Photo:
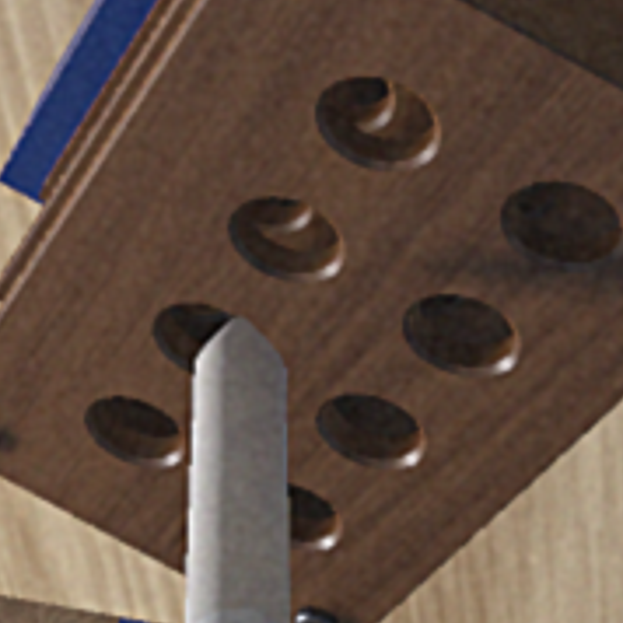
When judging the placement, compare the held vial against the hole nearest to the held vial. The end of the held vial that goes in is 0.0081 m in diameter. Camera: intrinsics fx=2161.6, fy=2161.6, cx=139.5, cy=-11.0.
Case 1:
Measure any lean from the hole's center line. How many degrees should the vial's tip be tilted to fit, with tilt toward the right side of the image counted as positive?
11°
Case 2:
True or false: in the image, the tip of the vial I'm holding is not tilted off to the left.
False
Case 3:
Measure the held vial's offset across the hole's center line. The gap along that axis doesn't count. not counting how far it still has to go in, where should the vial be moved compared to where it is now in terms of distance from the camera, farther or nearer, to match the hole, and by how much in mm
nearer, 5 mm
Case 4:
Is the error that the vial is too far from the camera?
Yes
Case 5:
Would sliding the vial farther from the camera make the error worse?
Yes
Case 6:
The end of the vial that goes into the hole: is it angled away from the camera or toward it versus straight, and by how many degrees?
Away from the camera, 18°
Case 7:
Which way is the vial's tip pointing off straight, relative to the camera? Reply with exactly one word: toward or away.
away
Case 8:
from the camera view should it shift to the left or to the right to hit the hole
to the right
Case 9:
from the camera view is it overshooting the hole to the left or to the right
to the left
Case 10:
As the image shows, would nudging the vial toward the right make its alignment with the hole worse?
No
